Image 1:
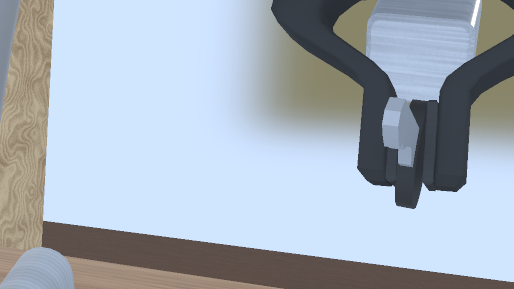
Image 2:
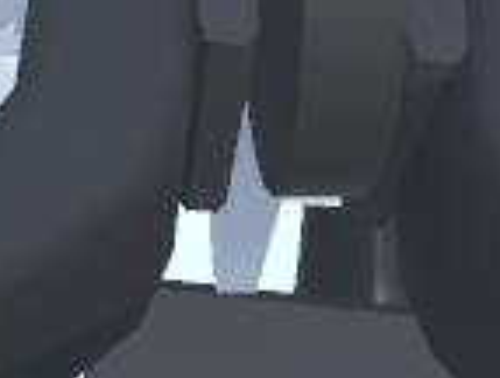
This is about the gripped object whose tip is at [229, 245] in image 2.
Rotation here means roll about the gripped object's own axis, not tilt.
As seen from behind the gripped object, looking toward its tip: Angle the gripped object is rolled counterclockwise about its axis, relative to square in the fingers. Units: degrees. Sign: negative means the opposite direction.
5
